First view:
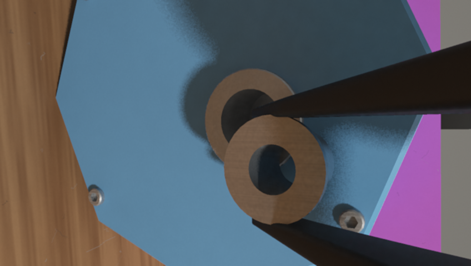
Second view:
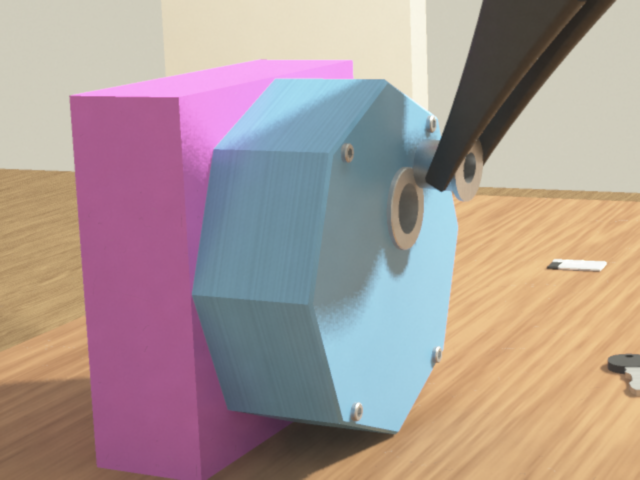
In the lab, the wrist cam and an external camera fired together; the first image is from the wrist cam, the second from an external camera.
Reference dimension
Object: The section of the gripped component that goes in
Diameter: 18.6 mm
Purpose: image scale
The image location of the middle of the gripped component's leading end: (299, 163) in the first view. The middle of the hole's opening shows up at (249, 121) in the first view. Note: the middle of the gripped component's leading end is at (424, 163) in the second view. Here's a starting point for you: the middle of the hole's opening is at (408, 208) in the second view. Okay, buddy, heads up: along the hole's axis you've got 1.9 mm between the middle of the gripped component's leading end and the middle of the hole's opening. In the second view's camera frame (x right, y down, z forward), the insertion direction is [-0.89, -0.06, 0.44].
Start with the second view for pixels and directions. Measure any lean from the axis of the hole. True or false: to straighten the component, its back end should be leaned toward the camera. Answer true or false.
false

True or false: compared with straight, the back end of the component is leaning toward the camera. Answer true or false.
true

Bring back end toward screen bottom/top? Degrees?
Toward screen top, 3°

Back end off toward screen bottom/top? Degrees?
Toward screen bottom, 3°

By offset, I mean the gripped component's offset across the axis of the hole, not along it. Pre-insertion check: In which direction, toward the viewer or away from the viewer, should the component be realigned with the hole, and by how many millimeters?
Toward the viewer, 8 mm

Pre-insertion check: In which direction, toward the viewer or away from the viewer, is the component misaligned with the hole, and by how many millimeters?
Away from the viewer, 8 mm

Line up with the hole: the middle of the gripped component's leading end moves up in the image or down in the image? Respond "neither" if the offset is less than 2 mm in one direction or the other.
down

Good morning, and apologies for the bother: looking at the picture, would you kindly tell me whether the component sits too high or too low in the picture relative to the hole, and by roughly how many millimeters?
Too high, by 17 mm
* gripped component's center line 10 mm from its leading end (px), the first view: (285, 166)
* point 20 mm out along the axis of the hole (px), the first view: (215, 125)
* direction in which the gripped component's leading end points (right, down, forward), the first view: [0.49, -0.01, 0.87]
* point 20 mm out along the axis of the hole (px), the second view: (458, 211)
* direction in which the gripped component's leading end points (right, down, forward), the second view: [-0.87, -0.11, 0.48]
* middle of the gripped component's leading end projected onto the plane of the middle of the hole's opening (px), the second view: (419, 163)
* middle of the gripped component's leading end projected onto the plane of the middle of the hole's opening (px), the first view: (301, 162)
